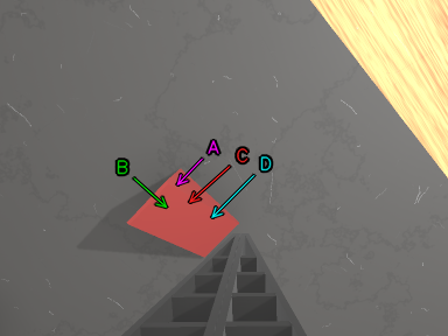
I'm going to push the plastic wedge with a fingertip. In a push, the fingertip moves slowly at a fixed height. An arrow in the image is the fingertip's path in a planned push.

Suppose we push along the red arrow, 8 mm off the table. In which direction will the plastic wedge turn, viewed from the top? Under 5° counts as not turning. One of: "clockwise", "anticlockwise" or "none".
none
